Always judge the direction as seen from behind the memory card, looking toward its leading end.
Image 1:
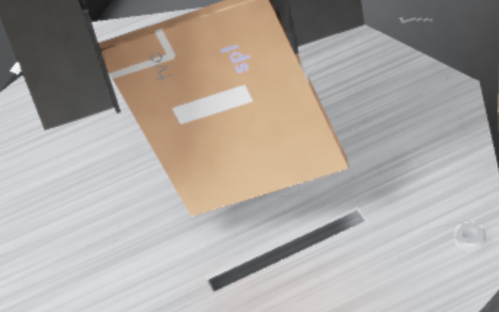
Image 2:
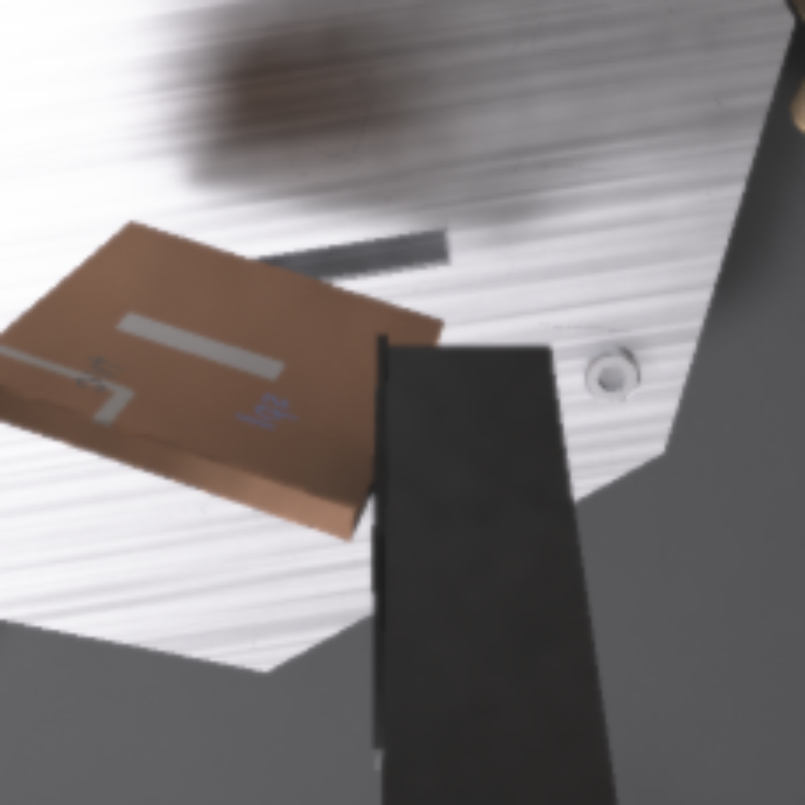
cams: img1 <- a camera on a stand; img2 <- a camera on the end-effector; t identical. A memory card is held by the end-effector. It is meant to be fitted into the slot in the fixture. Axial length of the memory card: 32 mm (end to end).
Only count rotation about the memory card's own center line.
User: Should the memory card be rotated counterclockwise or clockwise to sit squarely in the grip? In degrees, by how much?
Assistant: 15 deg counterclockwise
